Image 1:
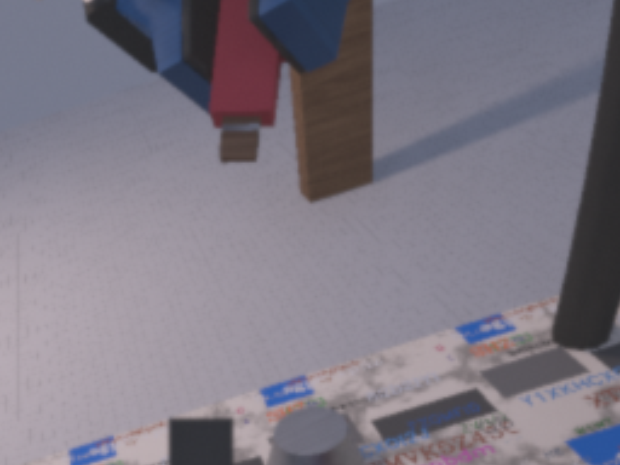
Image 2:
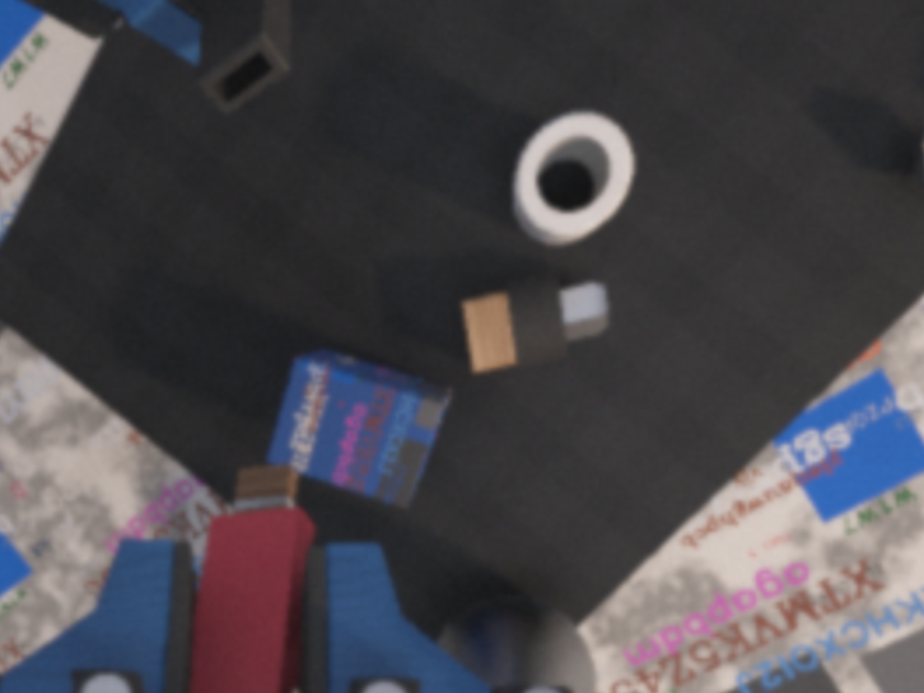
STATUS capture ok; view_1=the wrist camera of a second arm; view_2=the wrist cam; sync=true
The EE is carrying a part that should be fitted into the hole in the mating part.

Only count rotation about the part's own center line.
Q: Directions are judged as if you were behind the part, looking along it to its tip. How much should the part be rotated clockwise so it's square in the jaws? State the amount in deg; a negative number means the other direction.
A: 25

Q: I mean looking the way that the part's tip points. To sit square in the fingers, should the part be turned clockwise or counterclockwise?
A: clockwise
